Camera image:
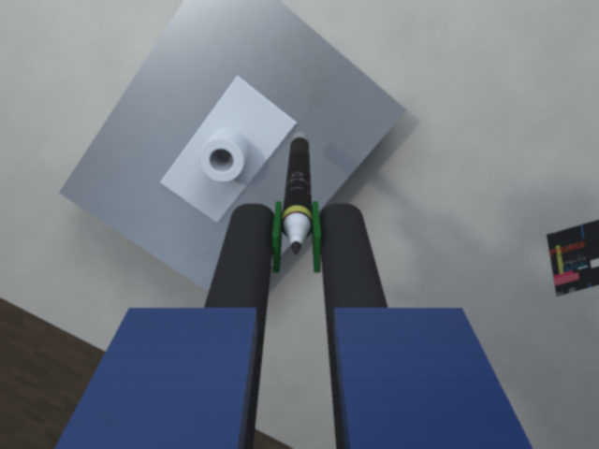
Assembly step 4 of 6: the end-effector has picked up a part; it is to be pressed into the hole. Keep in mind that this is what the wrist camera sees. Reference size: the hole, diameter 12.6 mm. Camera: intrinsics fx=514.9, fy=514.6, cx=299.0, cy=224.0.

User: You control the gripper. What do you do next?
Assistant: Move the part 42.0 mm left and 14.2 mm toward the bottom of the picture. Then slide it straight in.
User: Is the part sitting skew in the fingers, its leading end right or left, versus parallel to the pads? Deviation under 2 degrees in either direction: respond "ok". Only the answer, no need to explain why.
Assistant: ok
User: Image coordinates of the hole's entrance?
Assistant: (221, 160)
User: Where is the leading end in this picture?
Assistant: (299, 140)
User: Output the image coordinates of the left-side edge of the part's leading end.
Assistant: (292, 140)
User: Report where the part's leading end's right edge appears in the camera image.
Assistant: (306, 140)
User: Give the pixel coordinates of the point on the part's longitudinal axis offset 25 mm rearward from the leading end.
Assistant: (299, 151)
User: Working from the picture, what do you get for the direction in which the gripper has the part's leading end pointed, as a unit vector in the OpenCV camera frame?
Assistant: [0.01, -0.36, 0.93]
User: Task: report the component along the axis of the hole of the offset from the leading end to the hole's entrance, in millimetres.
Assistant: 14.2
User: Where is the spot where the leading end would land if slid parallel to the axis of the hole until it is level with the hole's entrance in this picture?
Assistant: (299, 134)
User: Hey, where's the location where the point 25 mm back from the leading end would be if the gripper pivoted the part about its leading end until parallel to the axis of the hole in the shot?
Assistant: (299, 152)
